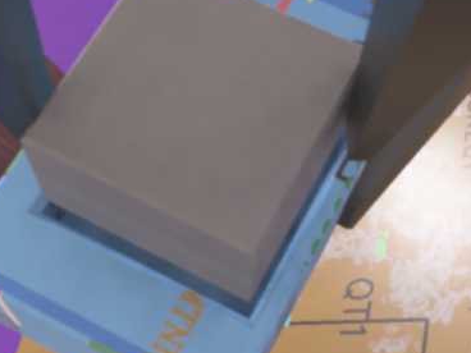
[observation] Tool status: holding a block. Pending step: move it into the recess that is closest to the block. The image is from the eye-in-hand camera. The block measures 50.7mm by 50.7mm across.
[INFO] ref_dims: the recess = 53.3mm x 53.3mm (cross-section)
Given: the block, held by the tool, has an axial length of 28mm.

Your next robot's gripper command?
It's lined up and straight, so slide it straight in.
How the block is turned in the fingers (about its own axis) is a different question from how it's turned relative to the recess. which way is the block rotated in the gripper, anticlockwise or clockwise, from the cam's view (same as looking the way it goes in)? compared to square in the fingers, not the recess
clockwise
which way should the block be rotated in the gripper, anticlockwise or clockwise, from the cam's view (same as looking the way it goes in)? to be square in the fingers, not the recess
anticlockwise
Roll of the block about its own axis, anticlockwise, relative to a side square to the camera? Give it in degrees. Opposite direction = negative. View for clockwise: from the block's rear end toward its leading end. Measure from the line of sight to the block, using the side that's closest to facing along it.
-29
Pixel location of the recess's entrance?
(199, 166)
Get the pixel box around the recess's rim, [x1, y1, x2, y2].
[39, 34, 353, 316]
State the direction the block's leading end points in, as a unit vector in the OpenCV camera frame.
[0.00, 0.35, 0.94]
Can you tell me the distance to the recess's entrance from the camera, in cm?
18.5 cm
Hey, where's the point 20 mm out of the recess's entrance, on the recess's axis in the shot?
(199, 121)
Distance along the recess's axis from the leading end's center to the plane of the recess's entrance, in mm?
2.7 mm
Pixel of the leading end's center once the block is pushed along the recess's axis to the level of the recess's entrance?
(200, 164)
